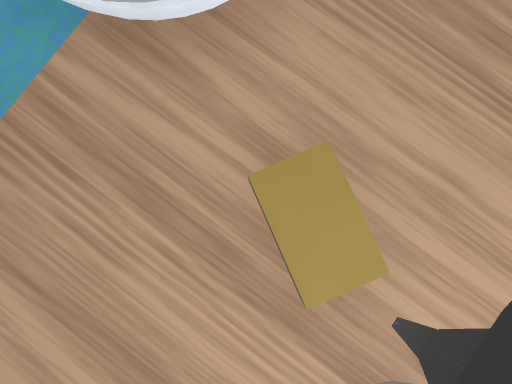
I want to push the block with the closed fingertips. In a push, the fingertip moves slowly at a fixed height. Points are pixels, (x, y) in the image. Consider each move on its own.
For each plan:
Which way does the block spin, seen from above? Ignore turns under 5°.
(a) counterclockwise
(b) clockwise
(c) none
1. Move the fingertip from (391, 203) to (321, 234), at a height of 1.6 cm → b
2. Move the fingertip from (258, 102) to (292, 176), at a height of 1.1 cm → c
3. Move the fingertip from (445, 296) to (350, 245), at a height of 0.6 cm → b
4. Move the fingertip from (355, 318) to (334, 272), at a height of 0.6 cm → c
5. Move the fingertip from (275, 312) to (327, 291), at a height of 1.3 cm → a
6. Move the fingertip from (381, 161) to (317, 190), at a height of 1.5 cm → a
